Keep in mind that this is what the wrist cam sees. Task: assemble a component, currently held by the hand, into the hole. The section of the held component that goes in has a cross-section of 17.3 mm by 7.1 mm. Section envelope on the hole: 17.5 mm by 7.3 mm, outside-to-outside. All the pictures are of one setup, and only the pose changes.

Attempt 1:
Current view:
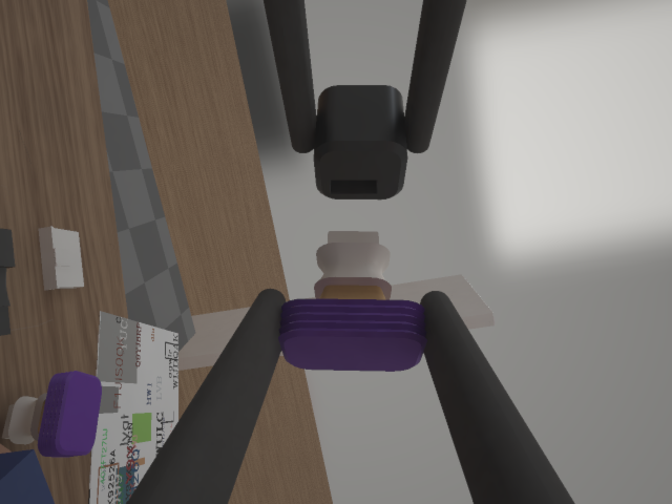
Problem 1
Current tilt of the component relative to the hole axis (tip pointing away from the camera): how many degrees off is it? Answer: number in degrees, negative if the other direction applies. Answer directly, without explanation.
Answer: 0.0
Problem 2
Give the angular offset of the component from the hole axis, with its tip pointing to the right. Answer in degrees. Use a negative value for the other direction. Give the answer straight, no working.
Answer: 0.0
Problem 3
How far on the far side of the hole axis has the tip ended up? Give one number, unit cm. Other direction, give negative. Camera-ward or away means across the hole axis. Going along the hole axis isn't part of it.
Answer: 0.00
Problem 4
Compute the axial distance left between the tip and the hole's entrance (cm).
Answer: 2.30

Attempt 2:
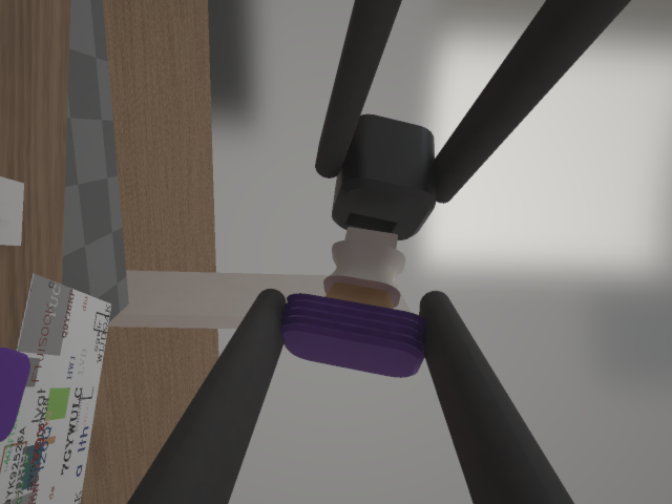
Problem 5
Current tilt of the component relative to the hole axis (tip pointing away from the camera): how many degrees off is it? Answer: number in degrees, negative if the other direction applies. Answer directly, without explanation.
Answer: -1.8
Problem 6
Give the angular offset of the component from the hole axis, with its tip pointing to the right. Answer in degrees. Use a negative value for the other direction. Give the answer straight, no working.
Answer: 5.7
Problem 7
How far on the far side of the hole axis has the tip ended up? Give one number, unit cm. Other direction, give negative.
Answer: -0.48
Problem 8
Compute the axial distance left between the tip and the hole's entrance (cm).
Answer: 0.86

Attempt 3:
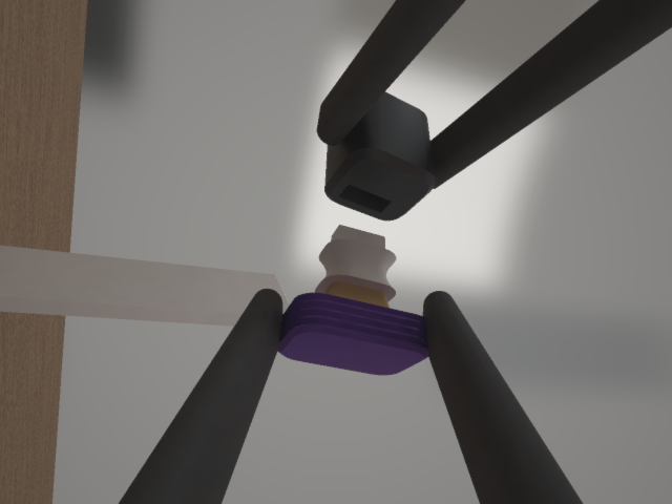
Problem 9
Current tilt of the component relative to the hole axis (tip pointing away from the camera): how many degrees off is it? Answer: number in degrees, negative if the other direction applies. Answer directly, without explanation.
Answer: -1.9
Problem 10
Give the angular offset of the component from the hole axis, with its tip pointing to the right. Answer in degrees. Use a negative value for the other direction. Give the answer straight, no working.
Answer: 2.6
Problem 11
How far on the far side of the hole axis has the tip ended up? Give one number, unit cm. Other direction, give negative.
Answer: 0.41
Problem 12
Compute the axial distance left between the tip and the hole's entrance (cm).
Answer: 1.26

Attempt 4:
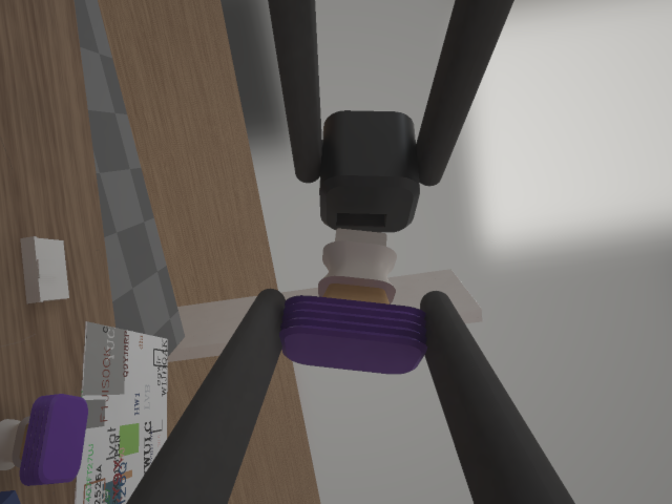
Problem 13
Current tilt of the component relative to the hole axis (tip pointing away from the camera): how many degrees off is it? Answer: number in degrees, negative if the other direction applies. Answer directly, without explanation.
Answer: 0.4
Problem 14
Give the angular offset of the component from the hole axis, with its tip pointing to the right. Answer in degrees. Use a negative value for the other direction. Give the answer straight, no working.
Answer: 3.9
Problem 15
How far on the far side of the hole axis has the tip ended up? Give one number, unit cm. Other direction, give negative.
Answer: 0.00
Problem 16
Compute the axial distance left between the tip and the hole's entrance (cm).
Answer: 0.68

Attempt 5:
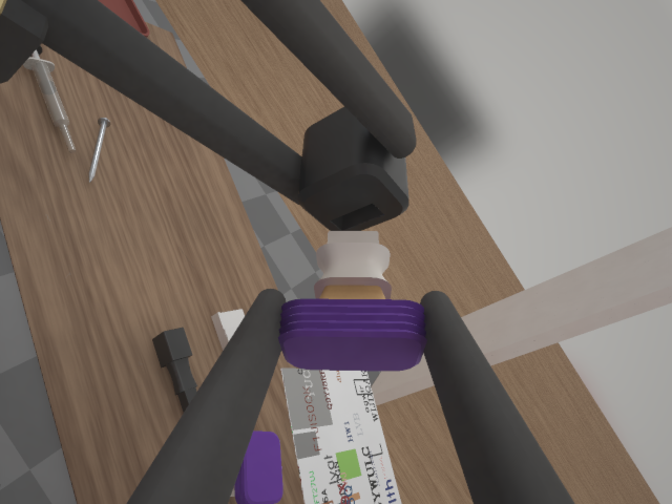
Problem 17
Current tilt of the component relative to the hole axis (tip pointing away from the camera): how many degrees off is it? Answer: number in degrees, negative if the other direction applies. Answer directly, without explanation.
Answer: 0.0
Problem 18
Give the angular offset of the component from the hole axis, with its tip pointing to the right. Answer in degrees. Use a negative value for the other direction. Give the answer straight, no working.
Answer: 0.0
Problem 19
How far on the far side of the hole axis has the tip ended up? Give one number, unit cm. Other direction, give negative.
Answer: 0.19
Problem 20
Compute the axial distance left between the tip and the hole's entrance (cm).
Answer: 0.67

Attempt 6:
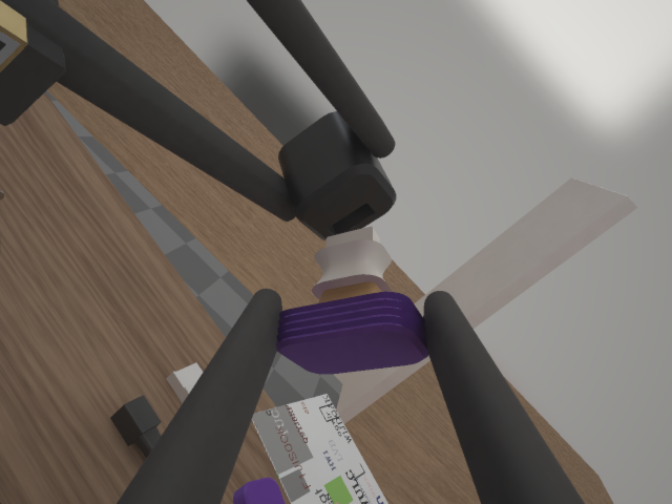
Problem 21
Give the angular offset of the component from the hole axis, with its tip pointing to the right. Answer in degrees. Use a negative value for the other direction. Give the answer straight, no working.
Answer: 18.3
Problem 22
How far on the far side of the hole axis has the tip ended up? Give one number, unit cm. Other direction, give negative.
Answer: -0.45
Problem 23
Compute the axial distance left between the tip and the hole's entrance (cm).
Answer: 1.05

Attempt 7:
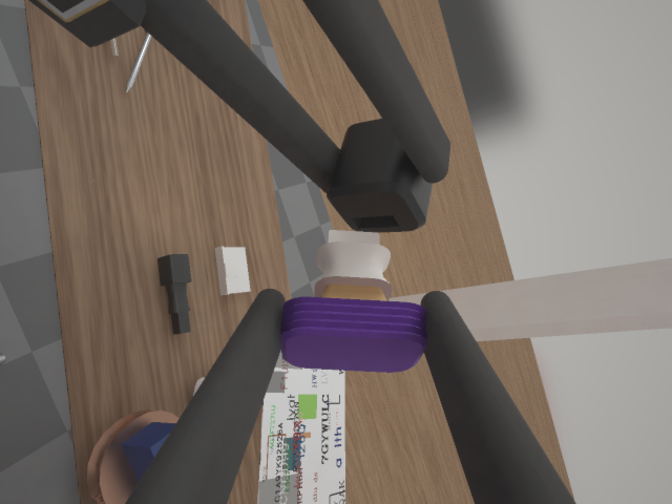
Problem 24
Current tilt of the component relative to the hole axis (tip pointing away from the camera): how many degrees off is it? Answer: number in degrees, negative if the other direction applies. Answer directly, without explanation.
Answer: 7.8
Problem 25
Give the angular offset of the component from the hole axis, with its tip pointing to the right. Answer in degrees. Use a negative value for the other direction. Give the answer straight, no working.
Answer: -11.9
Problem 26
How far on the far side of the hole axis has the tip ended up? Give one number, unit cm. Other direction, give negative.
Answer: -1.03
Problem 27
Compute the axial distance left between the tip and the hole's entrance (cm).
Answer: 1.39

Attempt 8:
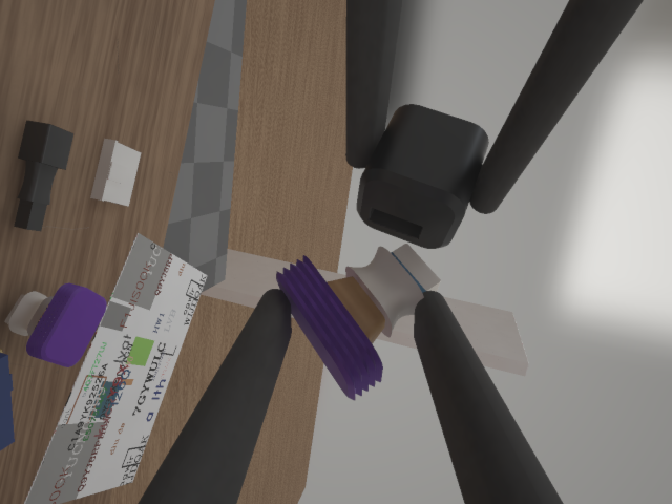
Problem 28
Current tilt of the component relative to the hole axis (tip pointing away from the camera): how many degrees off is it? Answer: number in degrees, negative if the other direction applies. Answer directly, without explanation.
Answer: -6.3
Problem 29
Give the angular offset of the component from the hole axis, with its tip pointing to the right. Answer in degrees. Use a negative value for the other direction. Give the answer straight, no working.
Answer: 32.6
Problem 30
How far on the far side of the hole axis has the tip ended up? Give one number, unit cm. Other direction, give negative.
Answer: 0.58
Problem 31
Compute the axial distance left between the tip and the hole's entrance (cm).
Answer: 0.76
